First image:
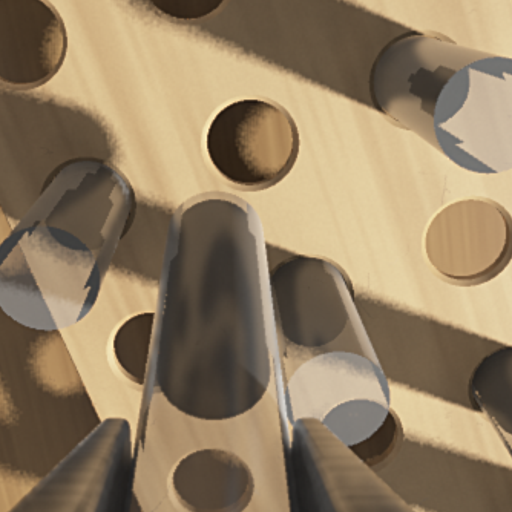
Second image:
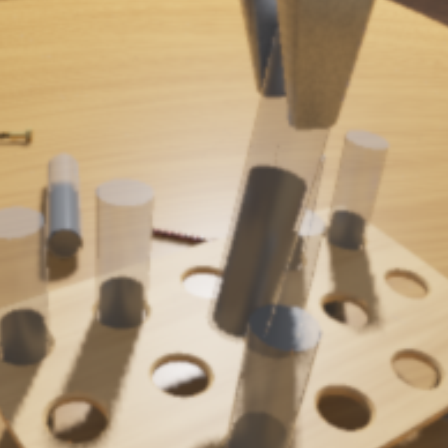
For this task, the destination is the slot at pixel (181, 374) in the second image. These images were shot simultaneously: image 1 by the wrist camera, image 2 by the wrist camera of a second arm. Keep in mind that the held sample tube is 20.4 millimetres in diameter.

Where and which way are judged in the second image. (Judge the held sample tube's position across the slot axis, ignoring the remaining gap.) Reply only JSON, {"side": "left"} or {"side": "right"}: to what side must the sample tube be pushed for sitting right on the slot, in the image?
{"side": "left"}
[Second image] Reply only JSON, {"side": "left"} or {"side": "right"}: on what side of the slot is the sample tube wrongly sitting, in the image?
{"side": "right"}
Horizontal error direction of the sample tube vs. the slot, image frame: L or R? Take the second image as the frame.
R
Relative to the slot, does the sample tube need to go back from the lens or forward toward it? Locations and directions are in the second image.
Back from the lens, 2.9 mm.
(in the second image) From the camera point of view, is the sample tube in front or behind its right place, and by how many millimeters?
In front, 2.9 mm
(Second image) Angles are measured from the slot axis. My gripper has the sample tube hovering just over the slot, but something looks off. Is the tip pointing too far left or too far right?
Too far left.
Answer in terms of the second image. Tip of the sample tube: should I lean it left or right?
Right.
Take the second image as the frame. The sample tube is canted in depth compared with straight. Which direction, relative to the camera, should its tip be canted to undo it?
Away from the camera
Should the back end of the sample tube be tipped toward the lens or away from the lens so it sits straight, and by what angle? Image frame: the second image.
Toward the lens, 1.8°
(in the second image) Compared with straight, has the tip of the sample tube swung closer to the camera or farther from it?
closer
